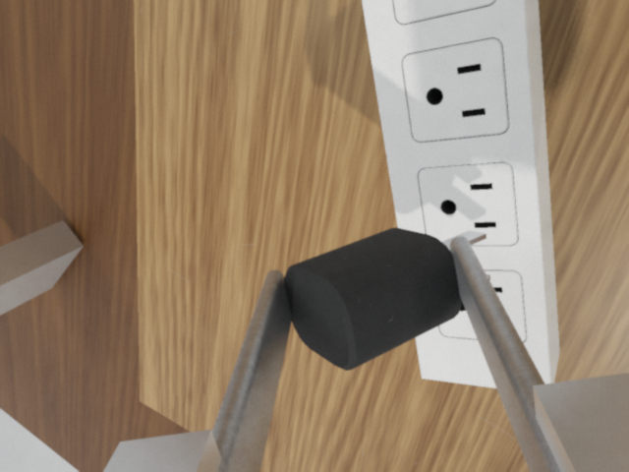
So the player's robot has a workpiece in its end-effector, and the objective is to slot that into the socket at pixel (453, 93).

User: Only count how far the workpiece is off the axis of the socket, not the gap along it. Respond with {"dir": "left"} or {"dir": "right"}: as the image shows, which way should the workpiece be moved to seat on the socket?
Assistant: {"dir": "left"}
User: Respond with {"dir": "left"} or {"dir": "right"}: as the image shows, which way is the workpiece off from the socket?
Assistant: {"dir": "right"}
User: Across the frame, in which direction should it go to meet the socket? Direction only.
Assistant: left
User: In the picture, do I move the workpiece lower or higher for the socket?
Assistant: Move it higher in the picture.
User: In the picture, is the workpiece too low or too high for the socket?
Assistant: It's too low in the picture.
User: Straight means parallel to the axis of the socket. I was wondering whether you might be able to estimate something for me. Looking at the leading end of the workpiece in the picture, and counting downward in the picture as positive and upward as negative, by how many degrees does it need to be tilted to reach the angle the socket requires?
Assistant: +4°
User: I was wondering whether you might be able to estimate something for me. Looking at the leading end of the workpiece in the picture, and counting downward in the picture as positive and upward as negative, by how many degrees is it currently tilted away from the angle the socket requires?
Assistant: -4°
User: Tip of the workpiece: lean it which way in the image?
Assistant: Left
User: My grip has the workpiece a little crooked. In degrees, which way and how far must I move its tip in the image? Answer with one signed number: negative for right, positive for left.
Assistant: 30°
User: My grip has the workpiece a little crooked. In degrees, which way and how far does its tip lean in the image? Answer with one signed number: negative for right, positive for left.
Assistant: -30°
